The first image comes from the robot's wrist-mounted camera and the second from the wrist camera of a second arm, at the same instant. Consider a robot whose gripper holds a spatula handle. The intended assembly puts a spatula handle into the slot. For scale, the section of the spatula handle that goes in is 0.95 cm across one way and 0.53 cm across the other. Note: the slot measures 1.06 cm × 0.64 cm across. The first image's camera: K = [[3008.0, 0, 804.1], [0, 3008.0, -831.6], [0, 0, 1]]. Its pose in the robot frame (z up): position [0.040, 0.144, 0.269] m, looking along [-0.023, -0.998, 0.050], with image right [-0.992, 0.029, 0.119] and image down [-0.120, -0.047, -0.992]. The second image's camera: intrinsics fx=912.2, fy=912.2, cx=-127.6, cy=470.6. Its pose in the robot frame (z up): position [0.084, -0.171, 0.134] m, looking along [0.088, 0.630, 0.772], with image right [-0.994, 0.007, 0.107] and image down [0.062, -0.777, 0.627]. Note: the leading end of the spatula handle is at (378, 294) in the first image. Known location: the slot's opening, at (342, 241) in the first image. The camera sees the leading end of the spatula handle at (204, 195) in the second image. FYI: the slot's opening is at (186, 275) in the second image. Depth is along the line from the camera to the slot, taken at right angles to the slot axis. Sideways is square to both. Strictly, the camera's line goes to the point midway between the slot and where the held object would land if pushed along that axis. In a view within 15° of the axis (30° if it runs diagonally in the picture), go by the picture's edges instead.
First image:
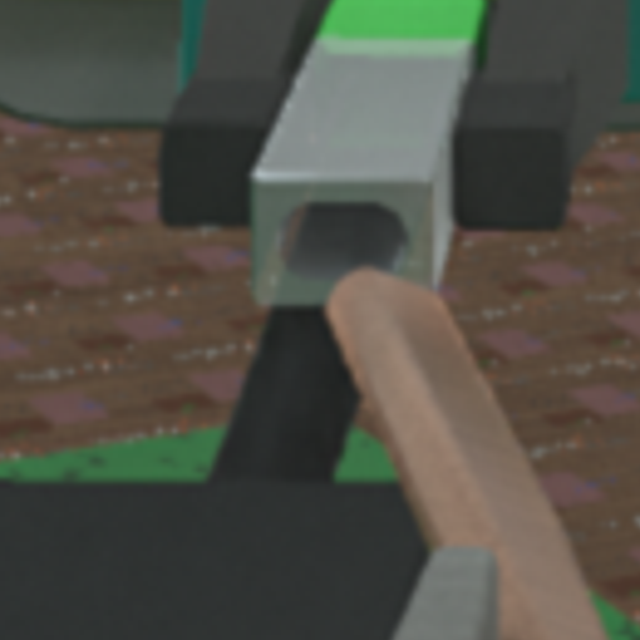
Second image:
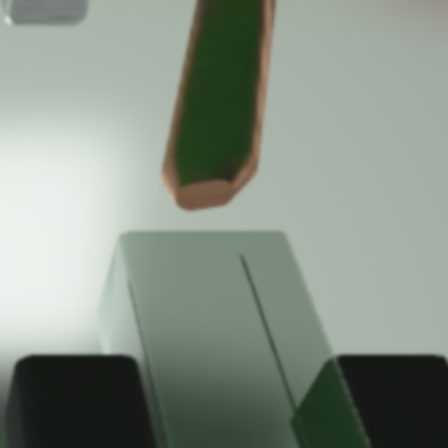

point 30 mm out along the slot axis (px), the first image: (286, 400)
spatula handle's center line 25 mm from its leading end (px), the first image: (444, 431)
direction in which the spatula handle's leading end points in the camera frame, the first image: [-0.32, -0.02, 0.95]
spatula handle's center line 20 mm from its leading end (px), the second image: (221, 86)
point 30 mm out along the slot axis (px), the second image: (132, 88)
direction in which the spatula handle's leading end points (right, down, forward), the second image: [-0.30, 0.78, -0.55]
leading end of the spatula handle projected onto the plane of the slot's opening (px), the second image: (231, 279)
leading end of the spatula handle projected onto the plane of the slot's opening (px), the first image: (396, 235)
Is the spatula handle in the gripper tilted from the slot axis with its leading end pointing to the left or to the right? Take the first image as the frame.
left
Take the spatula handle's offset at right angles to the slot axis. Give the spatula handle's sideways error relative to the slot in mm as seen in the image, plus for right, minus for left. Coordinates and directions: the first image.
+4.0 mm
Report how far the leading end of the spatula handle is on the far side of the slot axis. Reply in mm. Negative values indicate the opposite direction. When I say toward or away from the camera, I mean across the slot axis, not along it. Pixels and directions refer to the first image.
-1.8
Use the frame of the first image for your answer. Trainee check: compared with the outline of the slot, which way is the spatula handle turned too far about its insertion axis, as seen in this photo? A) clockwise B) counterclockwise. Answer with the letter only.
A
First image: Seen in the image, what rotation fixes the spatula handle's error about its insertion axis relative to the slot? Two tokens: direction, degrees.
anticlockwise 25
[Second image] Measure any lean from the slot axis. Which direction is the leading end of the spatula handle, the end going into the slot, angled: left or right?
left
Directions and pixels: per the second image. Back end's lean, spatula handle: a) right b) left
a
